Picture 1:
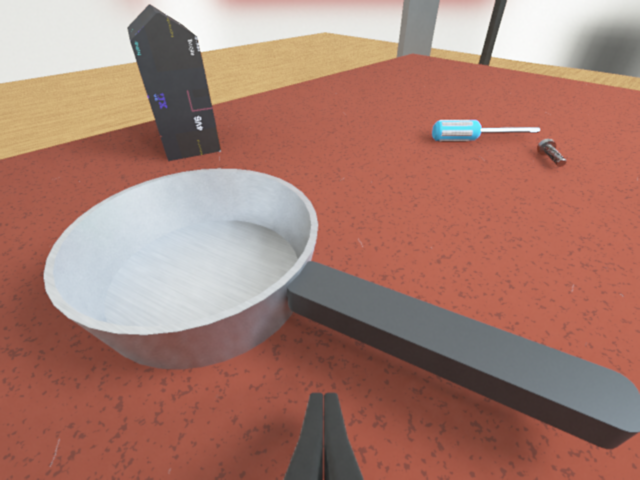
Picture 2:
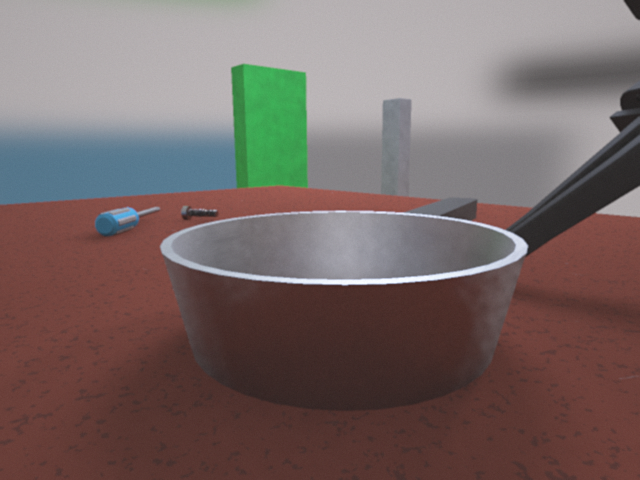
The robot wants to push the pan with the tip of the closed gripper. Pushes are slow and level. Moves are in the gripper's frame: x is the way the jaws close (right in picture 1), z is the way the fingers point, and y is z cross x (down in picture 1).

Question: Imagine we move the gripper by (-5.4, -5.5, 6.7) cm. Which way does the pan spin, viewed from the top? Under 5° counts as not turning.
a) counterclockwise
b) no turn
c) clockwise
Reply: a
